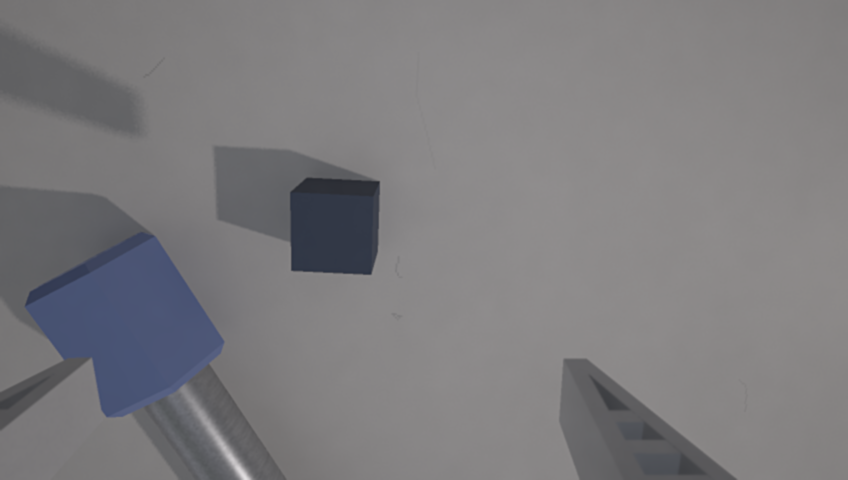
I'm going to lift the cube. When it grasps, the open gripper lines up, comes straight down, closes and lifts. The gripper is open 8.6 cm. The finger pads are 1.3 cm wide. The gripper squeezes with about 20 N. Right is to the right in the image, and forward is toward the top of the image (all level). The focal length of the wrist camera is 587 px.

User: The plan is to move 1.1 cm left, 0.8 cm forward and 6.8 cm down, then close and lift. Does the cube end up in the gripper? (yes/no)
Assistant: no
